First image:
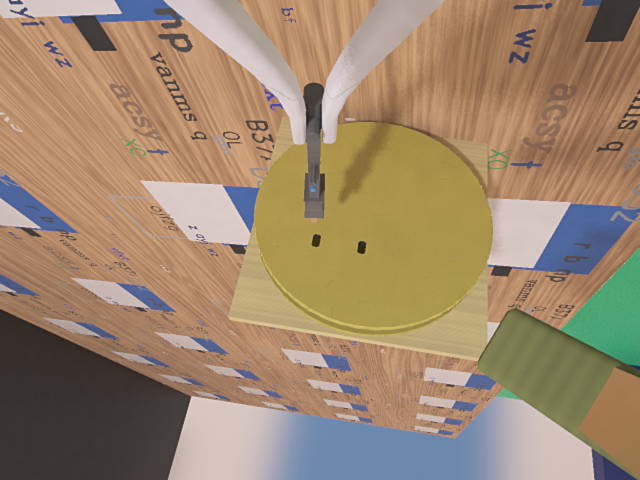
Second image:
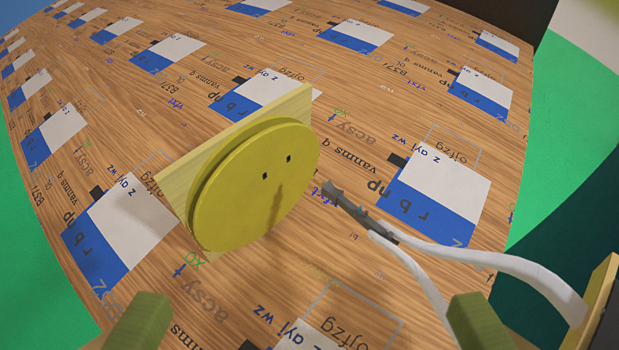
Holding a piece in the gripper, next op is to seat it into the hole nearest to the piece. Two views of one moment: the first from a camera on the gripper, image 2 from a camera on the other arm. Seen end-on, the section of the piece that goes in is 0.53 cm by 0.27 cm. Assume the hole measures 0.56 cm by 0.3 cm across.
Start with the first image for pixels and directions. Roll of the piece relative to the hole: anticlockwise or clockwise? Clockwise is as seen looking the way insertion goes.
anticlockwise

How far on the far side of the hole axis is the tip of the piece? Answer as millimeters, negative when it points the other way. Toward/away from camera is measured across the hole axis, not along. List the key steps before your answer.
The first image: tip at (314, 216), hole at (316, 240)
The second image: tip at (315, 178), hole at (288, 159)
Let g be the gap along the axis, d the offset away from the first image's camera, and s the offset to the right in the first image
s ≈ -0.4 mm
In the first image it looks 8.6 mm out along the axis: 0.46 g + 0.89 d = 8.6
In the second image it looks 18.9 mm out along the axis: 0.87 g + 0.46 d - 0.15 s = 18.9
Solving: g = 22.8 mm, d = -2.1 mm
So: -2.1
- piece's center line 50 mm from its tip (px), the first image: (314, 119)
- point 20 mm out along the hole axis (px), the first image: (316, 215)
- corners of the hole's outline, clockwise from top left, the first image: (313, 234), (321, 235), (318, 247), (311, 245)
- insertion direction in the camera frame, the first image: [0.00, 0.46, 0.89]
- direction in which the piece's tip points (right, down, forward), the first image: [-0.01, 0.47, 0.88]
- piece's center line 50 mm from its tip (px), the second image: (383, 235)
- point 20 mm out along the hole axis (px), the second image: (311, 178)
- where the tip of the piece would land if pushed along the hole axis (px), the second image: (288, 156)
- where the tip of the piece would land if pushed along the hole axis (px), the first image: (315, 244)

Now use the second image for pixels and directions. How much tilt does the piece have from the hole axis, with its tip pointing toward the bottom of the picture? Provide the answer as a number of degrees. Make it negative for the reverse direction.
0

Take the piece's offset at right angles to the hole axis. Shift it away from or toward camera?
Away

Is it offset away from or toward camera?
Toward
